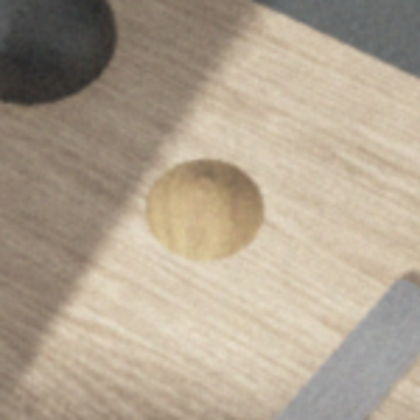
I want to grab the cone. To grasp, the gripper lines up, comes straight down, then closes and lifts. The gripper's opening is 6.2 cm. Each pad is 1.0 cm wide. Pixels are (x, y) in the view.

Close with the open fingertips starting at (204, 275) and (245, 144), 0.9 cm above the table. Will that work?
No.
